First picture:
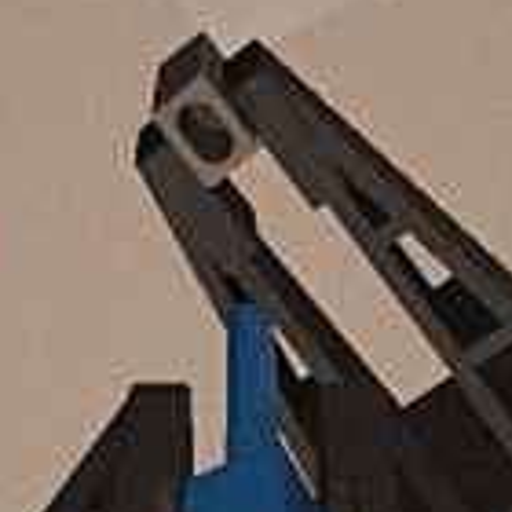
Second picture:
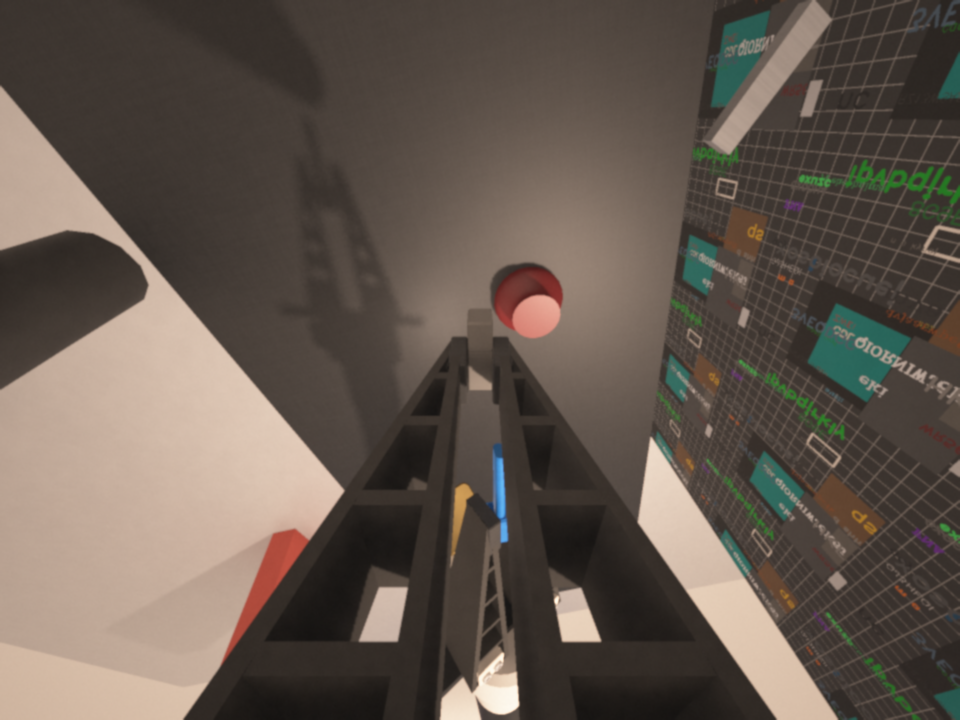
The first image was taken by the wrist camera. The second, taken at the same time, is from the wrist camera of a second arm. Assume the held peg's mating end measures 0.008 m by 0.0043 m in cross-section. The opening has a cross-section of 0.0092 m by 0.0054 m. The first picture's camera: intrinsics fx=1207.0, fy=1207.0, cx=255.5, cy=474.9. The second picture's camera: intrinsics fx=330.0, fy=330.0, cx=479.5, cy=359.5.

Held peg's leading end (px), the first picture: (251, 330)
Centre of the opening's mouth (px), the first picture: (205, 132)
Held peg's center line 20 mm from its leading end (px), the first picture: (252, 404)
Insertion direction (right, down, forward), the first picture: [-0.03, -0.51, 0.86]
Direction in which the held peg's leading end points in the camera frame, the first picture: [-0.01, -0.53, 0.85]
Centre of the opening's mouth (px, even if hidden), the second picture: (480, 381)
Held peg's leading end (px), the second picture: (499, 450)
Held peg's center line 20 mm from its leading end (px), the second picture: (499, 482)
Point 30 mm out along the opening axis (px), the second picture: (480, 433)
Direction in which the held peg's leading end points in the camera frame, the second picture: [-0.03, -0.84, -0.54]
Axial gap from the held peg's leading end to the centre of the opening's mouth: 20.0 mm
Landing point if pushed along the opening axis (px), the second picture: (501, 412)
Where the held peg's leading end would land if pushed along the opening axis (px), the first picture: (247, 273)
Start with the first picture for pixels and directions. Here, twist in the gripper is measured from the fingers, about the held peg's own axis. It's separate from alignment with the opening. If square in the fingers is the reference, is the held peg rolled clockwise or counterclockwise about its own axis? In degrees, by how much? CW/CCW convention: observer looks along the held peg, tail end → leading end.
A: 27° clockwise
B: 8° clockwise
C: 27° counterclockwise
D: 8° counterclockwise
C
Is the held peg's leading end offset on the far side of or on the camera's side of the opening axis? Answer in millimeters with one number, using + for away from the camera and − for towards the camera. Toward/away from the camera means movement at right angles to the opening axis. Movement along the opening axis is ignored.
20.3
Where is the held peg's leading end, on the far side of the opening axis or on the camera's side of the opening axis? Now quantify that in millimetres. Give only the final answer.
20.3 mm to the far side
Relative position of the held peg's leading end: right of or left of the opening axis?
Right
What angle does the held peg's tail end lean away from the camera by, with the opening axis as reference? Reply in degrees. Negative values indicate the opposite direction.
1
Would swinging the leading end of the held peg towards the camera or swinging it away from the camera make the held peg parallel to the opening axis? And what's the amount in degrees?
1° away
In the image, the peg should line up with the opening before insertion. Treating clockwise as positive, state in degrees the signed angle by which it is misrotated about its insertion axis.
+10°
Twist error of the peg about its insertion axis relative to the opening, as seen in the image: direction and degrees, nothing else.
clockwise 10°
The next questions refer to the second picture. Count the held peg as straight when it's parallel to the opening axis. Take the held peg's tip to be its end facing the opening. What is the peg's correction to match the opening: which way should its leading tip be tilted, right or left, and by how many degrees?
Right, 2 degrees
